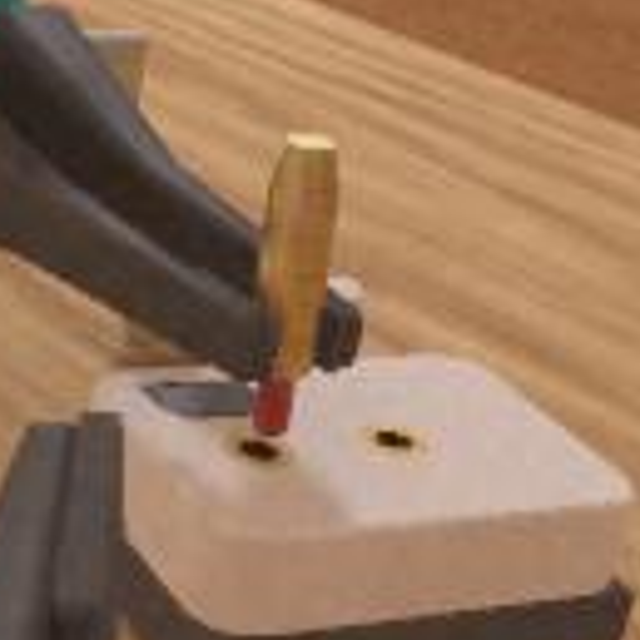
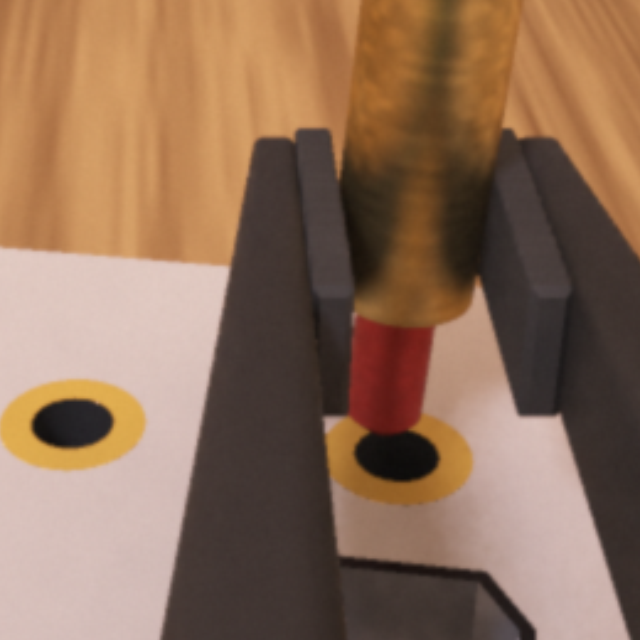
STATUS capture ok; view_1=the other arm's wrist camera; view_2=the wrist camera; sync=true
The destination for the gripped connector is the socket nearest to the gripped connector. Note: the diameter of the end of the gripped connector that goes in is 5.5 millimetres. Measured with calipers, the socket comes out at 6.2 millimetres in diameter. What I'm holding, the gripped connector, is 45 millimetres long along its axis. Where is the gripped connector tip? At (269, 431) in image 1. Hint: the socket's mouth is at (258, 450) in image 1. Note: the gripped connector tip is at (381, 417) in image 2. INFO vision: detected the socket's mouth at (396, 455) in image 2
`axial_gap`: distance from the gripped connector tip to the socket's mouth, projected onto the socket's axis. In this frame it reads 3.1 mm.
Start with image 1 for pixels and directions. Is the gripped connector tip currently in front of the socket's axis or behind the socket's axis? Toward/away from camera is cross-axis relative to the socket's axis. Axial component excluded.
Behind

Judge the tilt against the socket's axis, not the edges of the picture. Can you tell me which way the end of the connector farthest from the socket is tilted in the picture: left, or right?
Left

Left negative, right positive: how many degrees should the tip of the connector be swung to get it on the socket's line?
-3°

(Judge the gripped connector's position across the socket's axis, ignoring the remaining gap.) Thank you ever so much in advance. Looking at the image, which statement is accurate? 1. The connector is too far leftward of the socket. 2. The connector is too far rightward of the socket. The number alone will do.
2

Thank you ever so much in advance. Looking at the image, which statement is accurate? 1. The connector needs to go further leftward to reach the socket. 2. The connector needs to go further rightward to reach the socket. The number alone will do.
1

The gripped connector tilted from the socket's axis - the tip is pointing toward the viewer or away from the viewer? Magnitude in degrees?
Away, 3°
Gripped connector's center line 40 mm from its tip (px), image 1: (306, 175)
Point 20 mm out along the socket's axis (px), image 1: (283, 327)
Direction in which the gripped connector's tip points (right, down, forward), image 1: [-0.12, 0.88, 0.46]
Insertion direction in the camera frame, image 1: [-0.17, 0.89, 0.42]
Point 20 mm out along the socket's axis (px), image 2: (413, 212)
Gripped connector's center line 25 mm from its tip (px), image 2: (427, 100)
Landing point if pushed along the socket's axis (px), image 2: (379, 453)
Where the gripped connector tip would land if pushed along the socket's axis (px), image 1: (266, 450)

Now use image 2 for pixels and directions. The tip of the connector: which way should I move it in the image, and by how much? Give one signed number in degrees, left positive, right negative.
-4°
